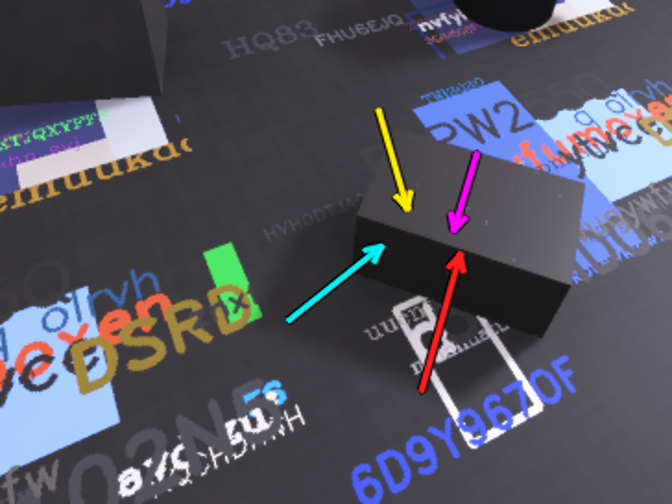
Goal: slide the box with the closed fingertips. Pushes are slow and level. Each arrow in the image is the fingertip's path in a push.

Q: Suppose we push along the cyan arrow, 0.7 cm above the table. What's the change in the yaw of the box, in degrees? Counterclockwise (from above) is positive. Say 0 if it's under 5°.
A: -22
